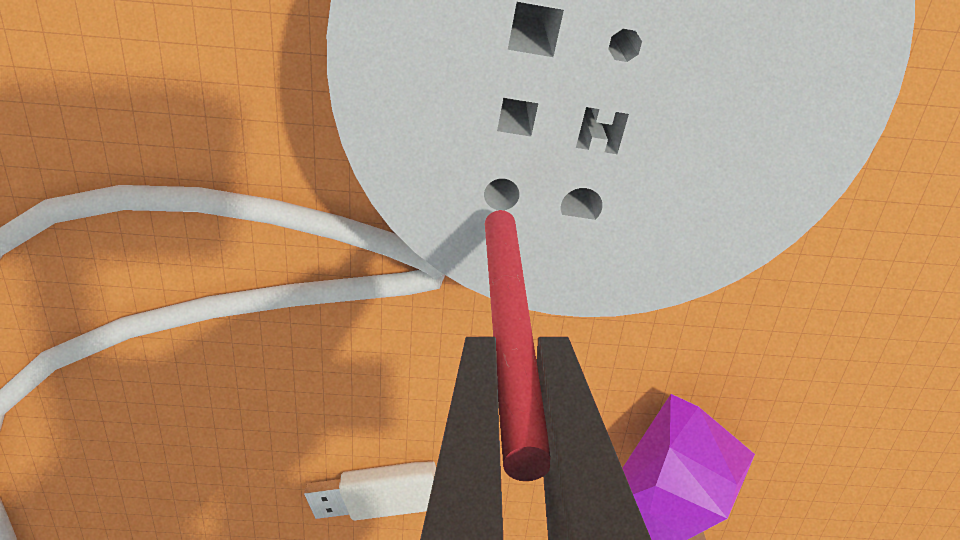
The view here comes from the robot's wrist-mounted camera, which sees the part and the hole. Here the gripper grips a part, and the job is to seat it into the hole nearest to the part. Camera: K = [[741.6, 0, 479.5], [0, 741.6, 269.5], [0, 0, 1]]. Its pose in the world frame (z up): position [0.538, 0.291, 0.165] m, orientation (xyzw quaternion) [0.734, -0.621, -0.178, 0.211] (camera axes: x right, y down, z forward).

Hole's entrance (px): (501, 194)
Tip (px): (500, 223)
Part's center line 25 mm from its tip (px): (509, 302)
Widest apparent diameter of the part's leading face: 31 px
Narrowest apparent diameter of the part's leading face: 27 px
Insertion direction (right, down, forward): [0.00, -0.53, 0.85]
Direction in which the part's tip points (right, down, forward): [-0.03, -0.53, 0.85]
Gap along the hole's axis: 6 mm
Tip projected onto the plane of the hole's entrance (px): (499, 208)

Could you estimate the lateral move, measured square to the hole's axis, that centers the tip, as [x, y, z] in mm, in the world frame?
[2.8, 0.1, 0.0]

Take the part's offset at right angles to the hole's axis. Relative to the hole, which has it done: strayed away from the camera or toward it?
away

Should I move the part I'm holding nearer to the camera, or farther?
I should move it nearer.

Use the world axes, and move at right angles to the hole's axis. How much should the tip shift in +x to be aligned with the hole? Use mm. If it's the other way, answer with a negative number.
3

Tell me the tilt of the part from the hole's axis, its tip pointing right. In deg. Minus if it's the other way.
-2

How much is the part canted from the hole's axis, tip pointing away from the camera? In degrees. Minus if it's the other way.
0

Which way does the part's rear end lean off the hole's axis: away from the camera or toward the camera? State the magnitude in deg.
0°
